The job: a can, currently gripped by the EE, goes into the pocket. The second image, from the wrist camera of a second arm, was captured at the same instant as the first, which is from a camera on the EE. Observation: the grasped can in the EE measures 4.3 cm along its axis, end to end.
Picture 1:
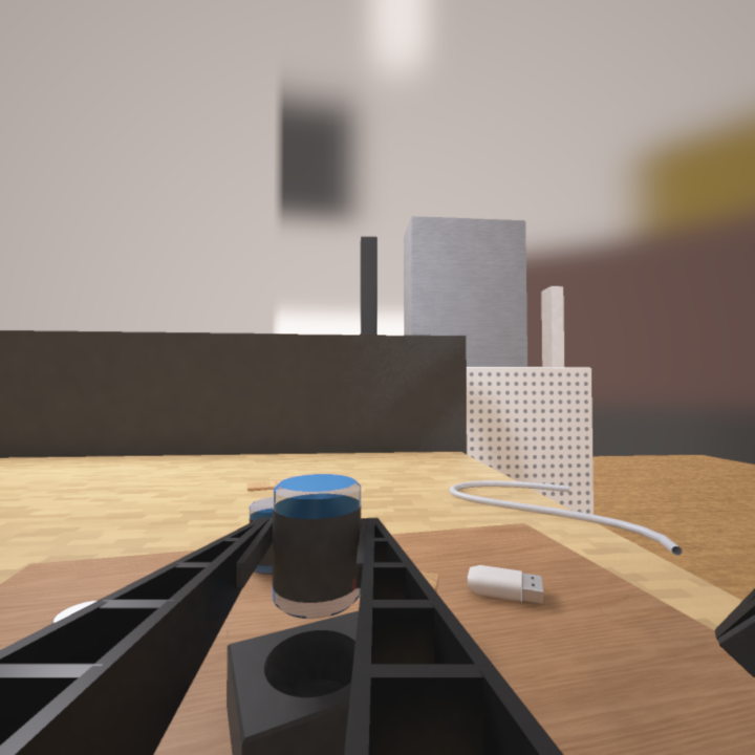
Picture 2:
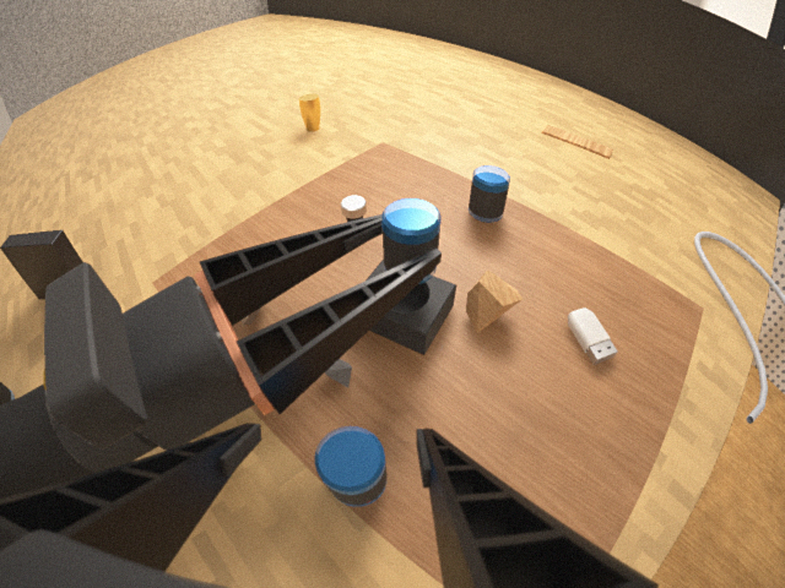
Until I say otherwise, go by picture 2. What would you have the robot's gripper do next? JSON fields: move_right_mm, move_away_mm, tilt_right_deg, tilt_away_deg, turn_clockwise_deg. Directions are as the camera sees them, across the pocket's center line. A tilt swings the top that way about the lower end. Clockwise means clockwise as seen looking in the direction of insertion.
{"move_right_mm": -4.1, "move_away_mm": -3.0, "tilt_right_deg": 0, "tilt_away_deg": 0, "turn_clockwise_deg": 0}
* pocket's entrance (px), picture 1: (314, 659)
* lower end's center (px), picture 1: (317, 596)
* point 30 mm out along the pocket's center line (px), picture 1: (315, 575)
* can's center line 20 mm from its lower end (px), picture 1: (317, 543)
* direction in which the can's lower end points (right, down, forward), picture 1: [0.00, 1.00, -0.03]
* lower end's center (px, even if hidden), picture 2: (410, 267)
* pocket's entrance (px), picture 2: (403, 291)
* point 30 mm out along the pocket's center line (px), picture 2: (403, 259)
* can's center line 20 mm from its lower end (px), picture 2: (410, 244)
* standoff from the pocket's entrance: 20 mm
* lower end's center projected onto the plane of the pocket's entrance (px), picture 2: (409, 288)
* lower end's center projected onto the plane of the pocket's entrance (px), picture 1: (317, 650)
